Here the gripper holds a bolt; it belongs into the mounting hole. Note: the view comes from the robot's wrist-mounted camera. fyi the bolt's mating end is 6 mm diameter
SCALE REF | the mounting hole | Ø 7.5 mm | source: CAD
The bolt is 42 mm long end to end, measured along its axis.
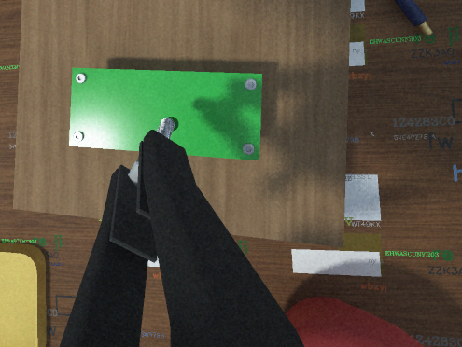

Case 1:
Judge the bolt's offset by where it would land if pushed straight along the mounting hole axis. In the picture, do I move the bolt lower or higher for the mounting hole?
Move it lower in the picture.
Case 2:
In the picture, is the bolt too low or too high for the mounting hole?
It's too high in the picture.
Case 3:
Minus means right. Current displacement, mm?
-1.1 mm
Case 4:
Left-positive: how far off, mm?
-1.1 mm
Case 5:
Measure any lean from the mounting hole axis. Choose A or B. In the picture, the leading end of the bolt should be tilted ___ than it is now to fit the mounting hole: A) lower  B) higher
A
